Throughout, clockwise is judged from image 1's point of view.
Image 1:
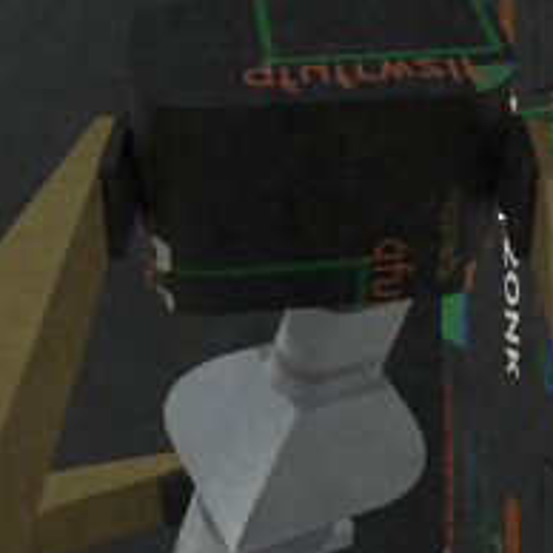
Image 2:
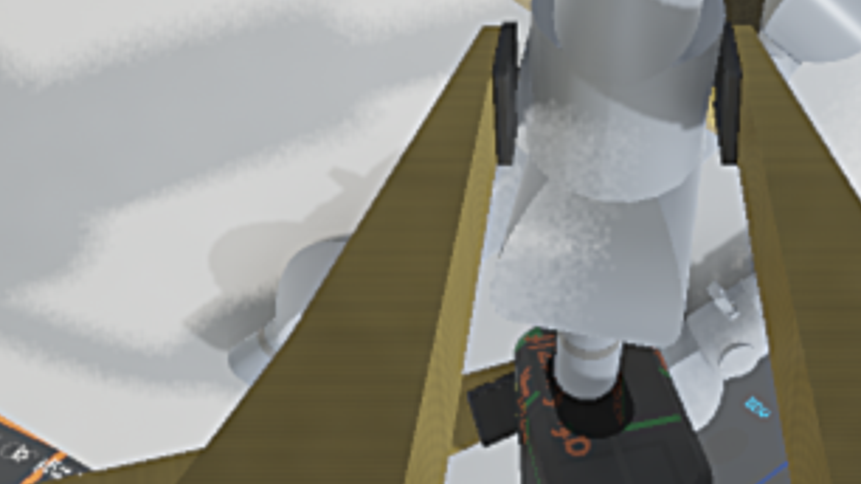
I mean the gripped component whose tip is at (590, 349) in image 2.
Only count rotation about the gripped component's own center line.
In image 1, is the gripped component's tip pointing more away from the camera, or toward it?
Toward

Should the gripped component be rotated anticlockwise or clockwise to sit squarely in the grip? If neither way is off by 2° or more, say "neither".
Clockwise
